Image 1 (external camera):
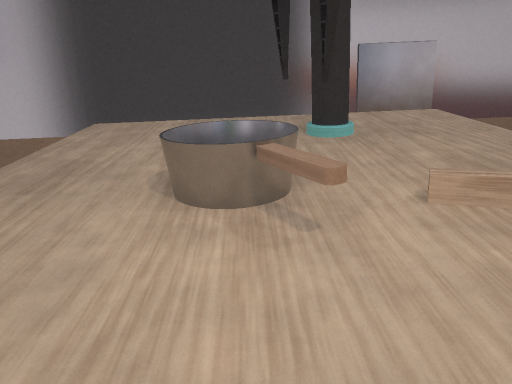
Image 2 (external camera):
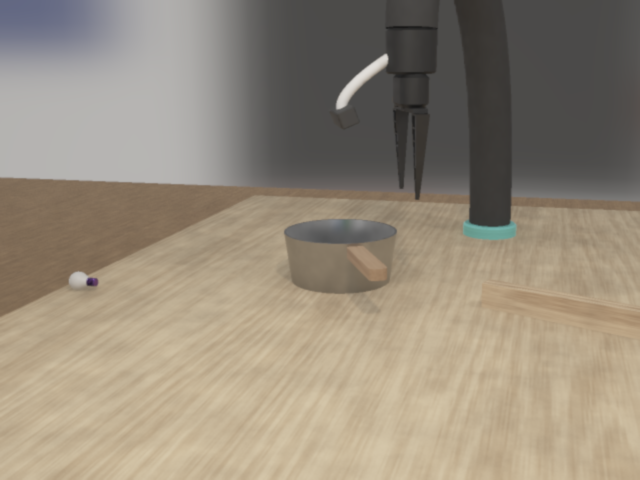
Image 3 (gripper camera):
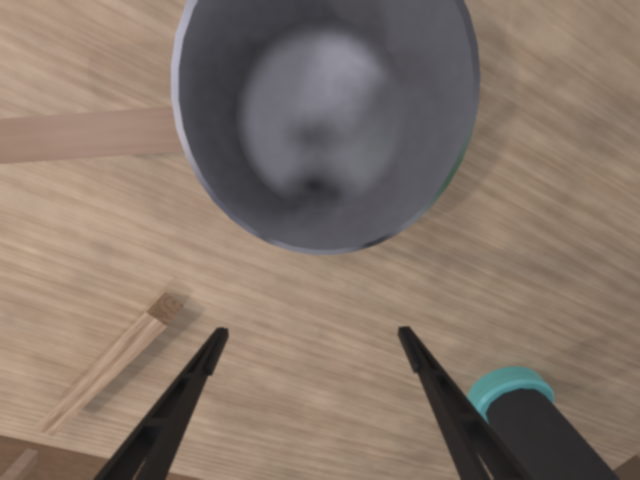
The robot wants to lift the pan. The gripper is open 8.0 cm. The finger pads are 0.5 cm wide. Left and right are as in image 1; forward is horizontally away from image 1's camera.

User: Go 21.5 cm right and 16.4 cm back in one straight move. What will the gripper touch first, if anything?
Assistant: Nothing
